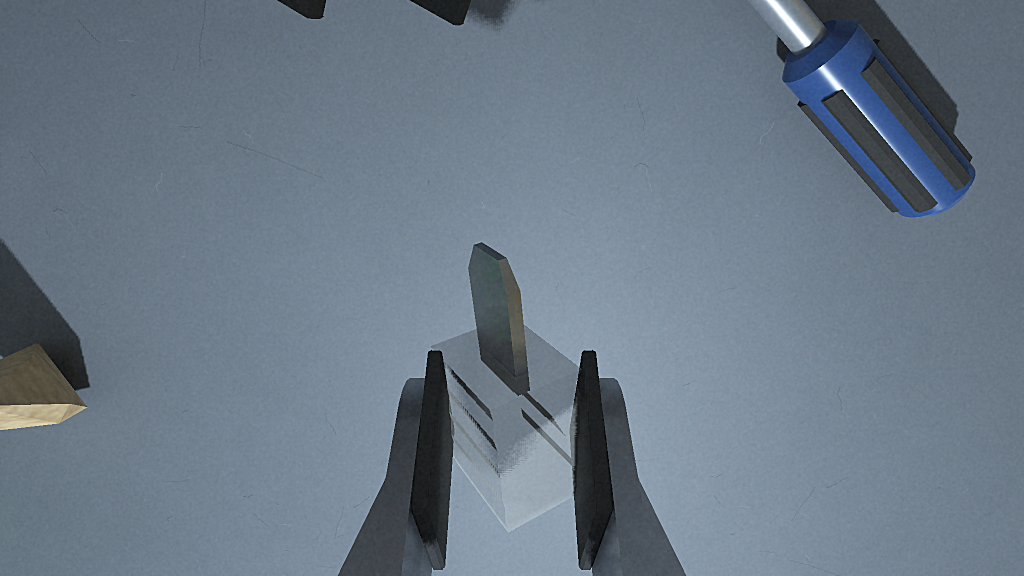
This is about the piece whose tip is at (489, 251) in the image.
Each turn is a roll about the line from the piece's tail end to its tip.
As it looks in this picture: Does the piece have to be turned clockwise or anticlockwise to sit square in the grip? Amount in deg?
31° clockwise

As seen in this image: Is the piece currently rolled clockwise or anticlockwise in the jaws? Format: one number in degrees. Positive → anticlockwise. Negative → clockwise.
+31

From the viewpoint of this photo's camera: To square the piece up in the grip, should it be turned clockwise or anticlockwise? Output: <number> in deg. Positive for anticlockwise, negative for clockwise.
-31

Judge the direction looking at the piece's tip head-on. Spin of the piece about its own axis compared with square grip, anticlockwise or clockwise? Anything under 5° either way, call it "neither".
Anticlockwise
